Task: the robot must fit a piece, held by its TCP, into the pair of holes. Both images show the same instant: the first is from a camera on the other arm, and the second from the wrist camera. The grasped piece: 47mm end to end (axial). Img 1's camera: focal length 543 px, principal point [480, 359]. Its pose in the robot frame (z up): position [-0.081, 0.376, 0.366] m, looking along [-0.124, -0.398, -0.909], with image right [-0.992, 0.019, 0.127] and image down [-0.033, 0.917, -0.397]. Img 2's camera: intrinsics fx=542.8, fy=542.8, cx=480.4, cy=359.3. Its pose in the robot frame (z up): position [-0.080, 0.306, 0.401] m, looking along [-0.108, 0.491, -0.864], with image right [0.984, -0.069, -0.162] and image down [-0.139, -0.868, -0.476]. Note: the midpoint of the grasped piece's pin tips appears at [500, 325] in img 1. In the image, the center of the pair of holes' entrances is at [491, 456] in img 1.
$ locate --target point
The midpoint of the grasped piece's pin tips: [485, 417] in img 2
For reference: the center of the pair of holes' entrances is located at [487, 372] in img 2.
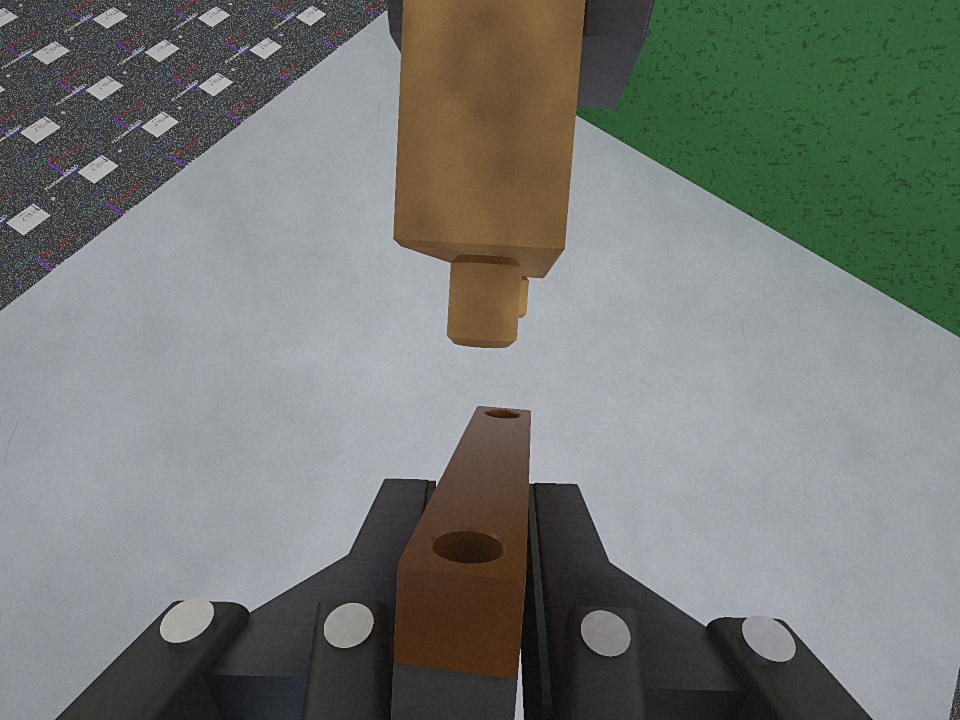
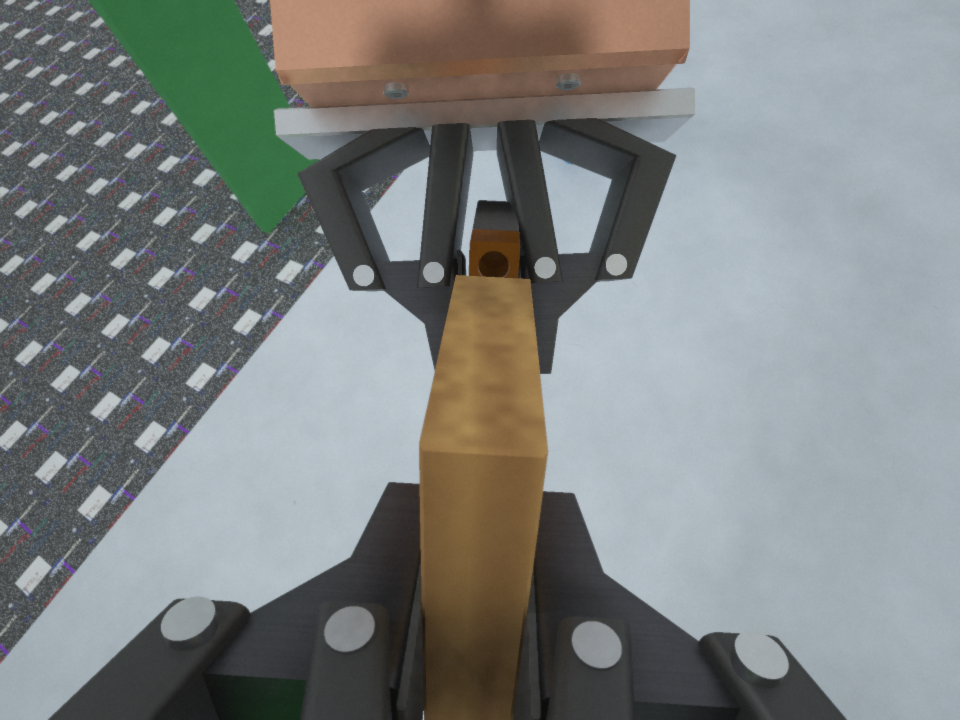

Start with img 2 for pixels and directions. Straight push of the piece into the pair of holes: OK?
Yes. It's lined up and straight, so guide it straight in.
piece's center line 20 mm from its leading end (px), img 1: [512, 153]
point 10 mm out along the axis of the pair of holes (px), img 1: [496, 377]
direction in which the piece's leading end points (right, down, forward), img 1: [-0.06, 0.99, 0.13]
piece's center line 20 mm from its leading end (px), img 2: [480, 493]
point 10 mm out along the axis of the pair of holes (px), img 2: [486, 398]
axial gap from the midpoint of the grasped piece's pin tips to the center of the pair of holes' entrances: 16.3 mm
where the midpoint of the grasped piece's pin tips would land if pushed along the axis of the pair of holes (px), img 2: [487, 372]
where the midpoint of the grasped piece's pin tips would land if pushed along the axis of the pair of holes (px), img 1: [491, 456]
